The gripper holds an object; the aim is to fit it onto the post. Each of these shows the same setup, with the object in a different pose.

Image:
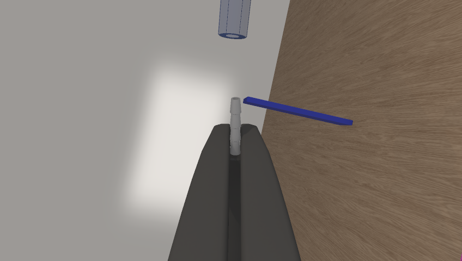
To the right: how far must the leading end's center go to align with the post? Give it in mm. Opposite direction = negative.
1

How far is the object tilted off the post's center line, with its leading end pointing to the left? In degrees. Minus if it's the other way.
5

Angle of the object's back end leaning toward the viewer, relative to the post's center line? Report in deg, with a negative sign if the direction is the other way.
1

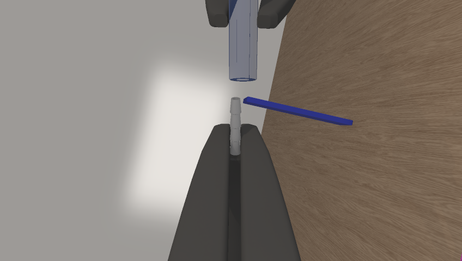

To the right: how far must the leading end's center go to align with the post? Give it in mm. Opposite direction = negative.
-3

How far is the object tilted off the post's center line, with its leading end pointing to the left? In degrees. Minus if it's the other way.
0

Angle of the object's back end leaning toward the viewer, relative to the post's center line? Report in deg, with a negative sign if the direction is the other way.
-9

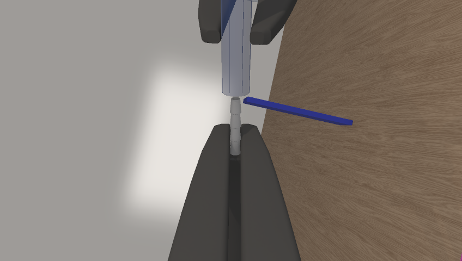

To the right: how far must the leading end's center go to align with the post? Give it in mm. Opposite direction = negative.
0

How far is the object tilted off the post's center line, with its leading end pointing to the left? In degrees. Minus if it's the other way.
0

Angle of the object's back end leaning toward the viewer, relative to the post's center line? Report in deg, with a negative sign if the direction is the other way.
0

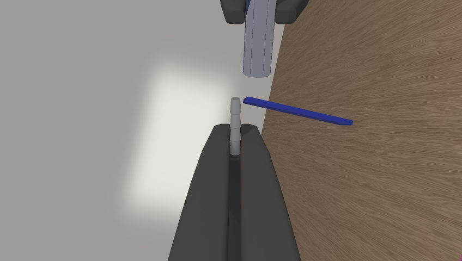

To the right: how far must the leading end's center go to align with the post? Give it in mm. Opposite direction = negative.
-8

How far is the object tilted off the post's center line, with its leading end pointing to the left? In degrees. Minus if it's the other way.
2

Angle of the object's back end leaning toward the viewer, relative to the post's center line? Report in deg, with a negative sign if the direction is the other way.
0

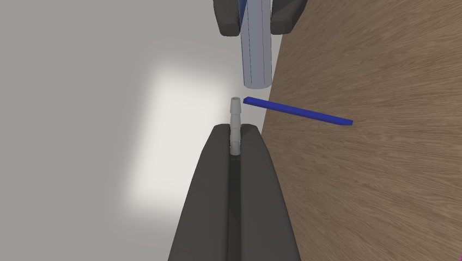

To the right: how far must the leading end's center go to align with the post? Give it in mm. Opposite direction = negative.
-8

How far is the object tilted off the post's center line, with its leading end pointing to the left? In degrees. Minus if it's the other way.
-4

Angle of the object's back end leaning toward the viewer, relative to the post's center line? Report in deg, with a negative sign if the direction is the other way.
4

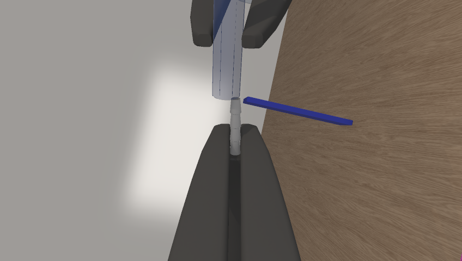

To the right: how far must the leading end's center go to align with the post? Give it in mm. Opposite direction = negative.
4

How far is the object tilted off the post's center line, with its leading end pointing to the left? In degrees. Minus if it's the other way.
2

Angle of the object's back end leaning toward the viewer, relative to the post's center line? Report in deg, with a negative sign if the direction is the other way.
1
